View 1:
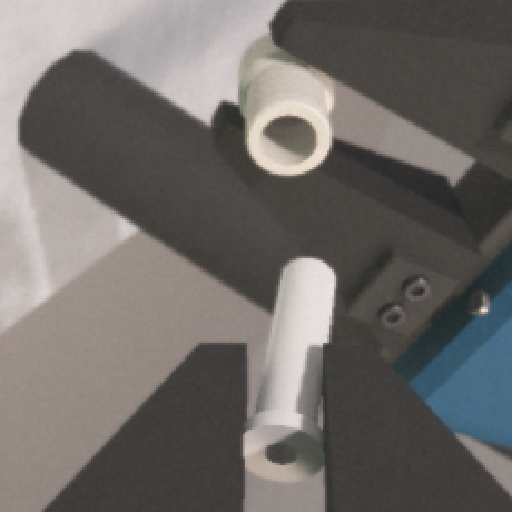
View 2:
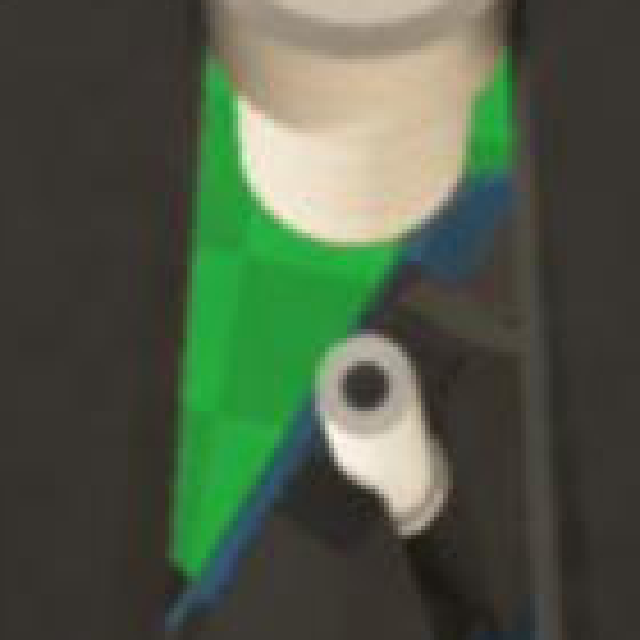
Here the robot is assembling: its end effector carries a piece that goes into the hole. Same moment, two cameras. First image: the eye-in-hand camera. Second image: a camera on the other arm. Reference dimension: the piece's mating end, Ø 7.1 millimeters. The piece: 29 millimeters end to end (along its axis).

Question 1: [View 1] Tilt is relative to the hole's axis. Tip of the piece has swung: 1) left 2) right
2
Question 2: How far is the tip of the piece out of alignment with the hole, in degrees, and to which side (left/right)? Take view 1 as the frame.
8.8 degrees, right
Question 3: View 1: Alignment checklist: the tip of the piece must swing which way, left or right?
left
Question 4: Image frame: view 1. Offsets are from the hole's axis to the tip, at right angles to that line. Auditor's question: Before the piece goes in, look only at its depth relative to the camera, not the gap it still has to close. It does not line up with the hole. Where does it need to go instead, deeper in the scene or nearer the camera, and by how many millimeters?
Nearer the camera, 2.4 mm
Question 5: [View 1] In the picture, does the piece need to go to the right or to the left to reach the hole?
It needs to go to the left.
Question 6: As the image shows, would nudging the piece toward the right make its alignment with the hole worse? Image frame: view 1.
Yes
